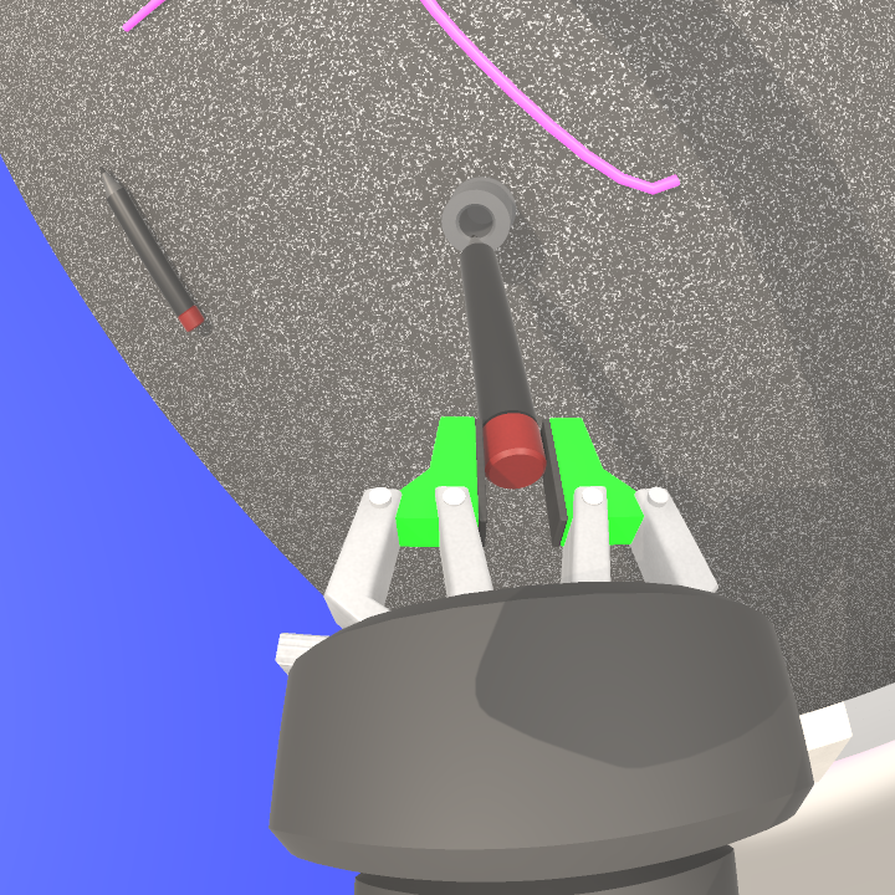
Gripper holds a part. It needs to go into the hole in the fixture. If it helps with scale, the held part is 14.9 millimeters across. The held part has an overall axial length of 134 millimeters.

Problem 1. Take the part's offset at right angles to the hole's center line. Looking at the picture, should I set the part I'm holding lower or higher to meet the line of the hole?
higher
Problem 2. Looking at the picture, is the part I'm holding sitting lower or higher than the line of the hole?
lower
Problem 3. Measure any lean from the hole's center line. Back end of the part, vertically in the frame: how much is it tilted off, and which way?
10°, down
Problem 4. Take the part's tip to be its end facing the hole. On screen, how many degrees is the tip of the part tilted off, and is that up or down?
10°, up
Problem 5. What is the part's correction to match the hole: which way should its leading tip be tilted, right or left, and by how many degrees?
Right, 10 degrees
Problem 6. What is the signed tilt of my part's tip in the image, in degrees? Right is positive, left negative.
-10°
